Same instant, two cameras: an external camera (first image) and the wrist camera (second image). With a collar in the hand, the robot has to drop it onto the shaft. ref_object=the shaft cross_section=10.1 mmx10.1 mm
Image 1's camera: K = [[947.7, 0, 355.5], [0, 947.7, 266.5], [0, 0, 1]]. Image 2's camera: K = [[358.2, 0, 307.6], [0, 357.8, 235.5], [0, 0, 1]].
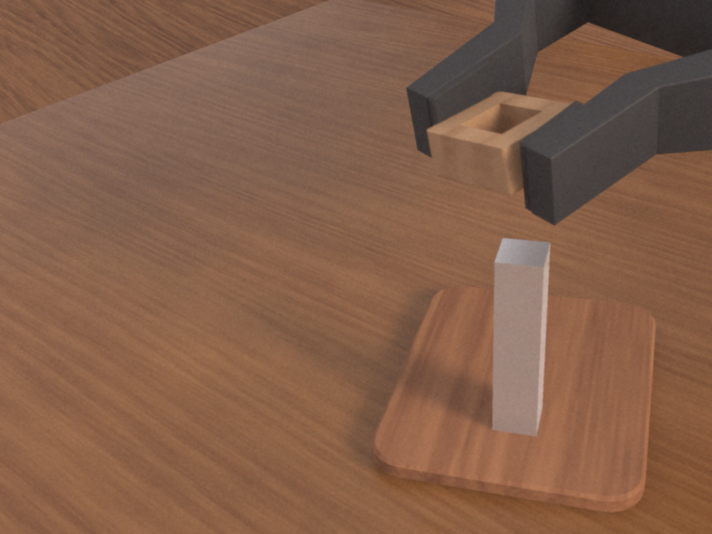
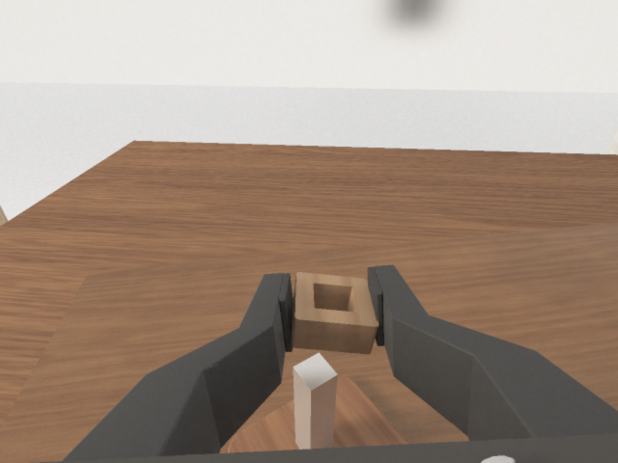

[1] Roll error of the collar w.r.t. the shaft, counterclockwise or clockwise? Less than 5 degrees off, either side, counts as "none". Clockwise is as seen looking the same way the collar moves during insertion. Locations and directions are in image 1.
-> Clockwise

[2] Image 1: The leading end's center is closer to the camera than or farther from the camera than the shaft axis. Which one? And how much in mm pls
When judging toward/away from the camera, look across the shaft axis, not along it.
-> Farther, 1.7 mm

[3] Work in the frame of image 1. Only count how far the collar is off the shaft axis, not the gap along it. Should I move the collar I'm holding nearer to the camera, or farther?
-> I should move it nearer.

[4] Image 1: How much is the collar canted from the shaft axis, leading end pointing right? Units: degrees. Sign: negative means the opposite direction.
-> 9
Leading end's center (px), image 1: [507, 163]
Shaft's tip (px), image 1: [522, 252]
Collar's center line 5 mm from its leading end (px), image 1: [504, 140]
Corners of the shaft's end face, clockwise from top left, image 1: [502, 238], [550, 242], [544, 267], [494, 262]
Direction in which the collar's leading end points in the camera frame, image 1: [0.22, 0.85, 0.48]
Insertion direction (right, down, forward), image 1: [0.07, 0.85, 0.52]
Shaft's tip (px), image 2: [315, 370]
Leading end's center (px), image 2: [328, 324]
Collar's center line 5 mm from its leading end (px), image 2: [331, 310]
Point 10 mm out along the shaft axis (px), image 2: [315, 349]
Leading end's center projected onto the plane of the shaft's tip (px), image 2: [326, 367]
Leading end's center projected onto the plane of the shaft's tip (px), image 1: [506, 247]

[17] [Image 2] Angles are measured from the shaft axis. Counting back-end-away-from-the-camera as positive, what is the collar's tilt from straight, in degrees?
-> 6 degrees

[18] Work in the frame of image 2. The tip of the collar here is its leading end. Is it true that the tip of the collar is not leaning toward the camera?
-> No
